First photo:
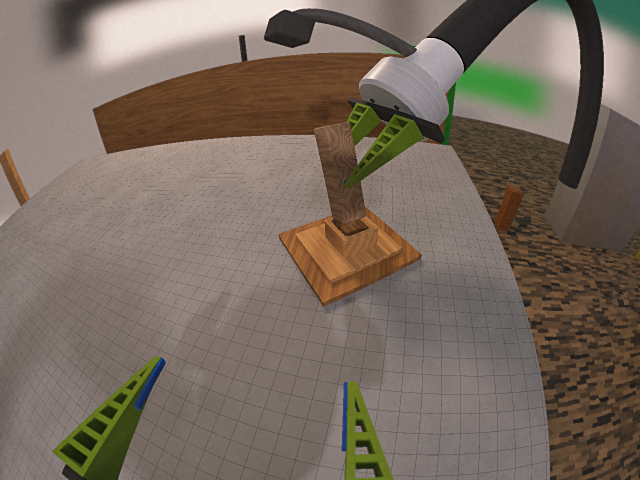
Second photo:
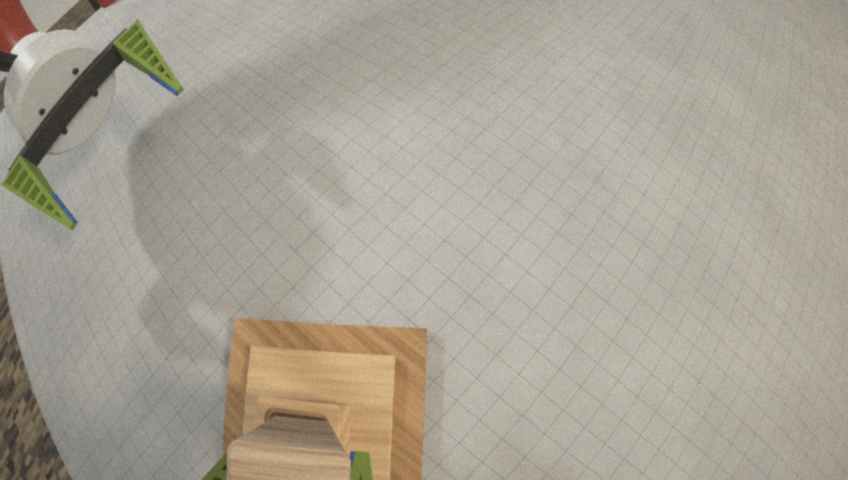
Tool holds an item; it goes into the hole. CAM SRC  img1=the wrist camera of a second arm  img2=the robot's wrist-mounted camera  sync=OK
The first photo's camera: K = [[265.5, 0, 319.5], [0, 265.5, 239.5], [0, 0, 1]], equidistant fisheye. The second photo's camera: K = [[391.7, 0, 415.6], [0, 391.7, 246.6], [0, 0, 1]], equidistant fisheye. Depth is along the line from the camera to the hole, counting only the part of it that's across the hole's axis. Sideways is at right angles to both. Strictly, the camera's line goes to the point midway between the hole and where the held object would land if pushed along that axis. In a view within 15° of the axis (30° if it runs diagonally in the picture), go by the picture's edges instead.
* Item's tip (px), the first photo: x=349, y=217
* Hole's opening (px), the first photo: x=351, y=223
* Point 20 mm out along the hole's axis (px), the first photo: x=351, y=205
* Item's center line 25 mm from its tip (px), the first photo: x=344, y=192
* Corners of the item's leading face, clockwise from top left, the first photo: x=333, y=219, x=353, y=211, x=366, y=216, x=345, y=224
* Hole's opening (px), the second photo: x=294, y=443
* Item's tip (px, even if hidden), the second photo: x=300, y=447
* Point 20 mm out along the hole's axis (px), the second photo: x=275, y=448
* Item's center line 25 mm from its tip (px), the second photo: x=297, y=457
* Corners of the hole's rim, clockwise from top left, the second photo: x=268, y=410, x=324, y=418, x=321, y=477, x=265, y=467
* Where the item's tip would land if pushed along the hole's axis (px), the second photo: x=303, y=446
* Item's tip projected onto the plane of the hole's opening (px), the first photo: x=349, y=221

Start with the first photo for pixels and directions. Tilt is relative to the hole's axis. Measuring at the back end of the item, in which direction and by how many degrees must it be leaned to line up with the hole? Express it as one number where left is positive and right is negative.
-10.7°

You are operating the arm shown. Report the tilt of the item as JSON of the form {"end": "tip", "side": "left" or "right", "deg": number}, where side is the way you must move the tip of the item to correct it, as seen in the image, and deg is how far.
{"end": "tip", "side": "left", "deg": 10.7}

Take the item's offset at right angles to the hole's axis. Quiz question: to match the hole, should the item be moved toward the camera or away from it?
Toward it

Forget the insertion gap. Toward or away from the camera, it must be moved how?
Toward the camera

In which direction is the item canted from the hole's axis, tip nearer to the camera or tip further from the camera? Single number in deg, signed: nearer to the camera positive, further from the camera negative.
15.5

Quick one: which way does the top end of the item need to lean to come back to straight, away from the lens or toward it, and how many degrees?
Toward the lens, 15.5°

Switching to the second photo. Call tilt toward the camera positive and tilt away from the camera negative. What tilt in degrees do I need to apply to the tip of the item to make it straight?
+17.5°
